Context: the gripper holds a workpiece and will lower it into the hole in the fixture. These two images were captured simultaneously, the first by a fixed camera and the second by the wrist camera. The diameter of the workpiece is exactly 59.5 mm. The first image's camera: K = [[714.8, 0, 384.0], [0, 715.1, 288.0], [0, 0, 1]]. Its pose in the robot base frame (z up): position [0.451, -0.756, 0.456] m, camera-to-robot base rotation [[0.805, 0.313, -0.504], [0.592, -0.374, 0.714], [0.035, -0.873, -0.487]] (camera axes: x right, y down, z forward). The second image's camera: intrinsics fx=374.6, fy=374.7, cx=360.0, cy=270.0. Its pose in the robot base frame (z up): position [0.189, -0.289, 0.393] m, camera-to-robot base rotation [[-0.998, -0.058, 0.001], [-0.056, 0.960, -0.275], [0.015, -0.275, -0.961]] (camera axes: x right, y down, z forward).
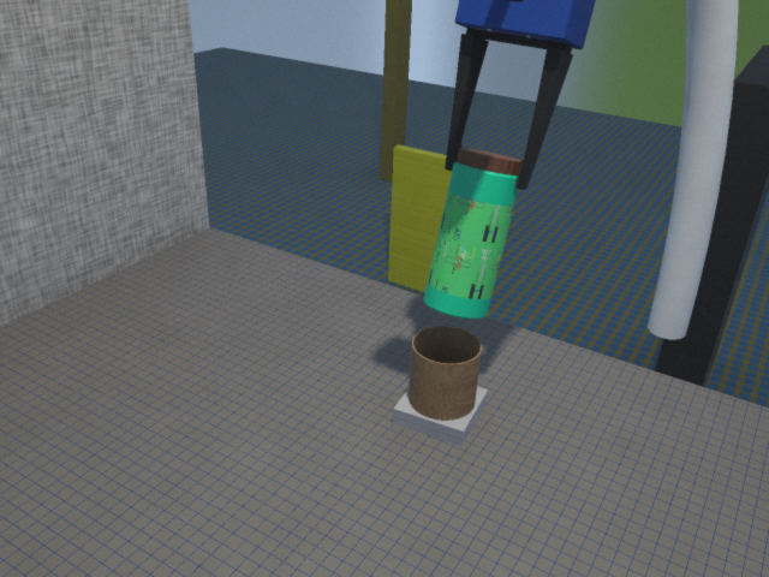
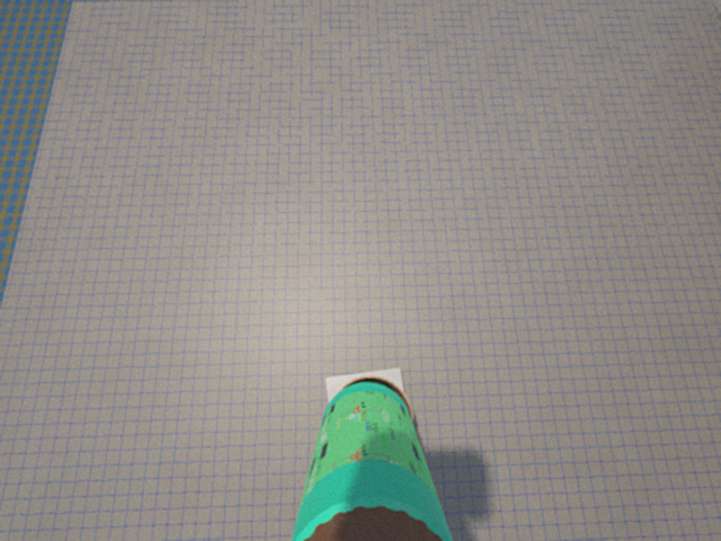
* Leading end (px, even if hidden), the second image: (366, 426)
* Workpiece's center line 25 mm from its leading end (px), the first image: (461, 282)
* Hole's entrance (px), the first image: (446, 344)
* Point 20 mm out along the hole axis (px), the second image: (372, 422)
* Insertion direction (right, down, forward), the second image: [-0.02, 0.27, 0.96]
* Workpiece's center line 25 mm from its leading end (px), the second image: (367, 443)
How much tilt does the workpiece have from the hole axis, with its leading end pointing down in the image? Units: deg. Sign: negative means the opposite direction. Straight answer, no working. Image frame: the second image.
-16
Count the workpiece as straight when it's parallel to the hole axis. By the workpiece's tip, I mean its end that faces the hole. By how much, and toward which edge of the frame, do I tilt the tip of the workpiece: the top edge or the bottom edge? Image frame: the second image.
16° toward the bottom edge
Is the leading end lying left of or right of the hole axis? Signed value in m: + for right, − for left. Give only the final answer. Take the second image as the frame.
-0.0048
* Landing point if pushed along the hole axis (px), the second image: (364, 419)
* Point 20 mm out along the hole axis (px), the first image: (448, 326)
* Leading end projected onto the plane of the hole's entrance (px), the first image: (451, 346)
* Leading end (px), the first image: (454, 308)
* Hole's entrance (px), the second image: (371, 419)
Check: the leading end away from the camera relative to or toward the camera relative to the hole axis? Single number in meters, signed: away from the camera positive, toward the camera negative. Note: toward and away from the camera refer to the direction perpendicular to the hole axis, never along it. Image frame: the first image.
-0.0023
